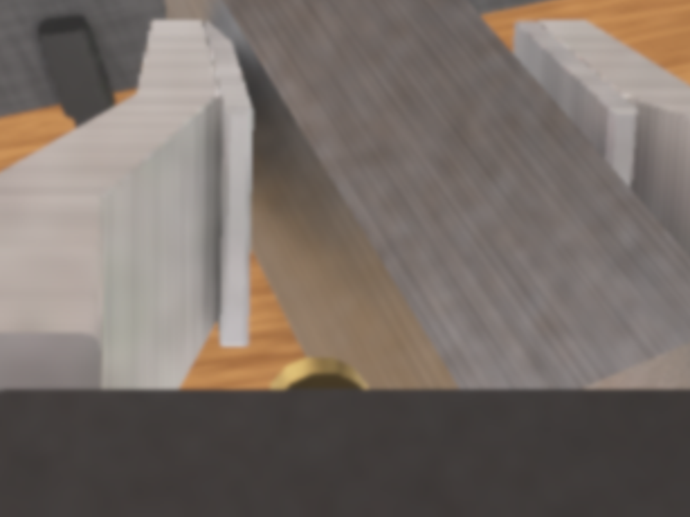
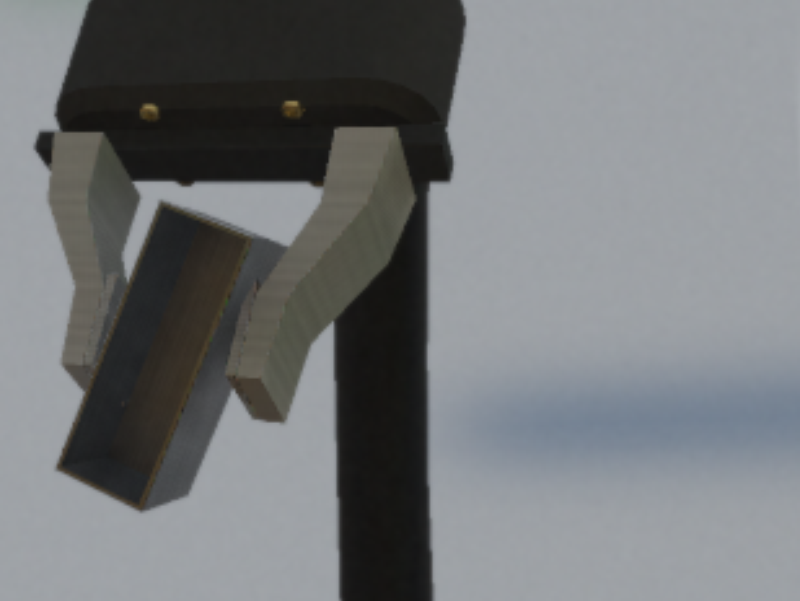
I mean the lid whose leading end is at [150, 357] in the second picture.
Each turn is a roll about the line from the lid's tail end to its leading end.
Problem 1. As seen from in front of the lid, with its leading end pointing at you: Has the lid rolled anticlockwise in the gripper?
No

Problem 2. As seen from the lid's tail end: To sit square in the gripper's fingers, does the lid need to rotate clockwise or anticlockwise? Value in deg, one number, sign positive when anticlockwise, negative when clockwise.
-19

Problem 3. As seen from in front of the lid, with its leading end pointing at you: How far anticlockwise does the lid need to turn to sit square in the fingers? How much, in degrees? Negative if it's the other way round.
19

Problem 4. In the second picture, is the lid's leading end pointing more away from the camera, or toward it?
Toward

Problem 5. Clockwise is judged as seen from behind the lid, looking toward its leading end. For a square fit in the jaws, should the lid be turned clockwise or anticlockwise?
Clockwise
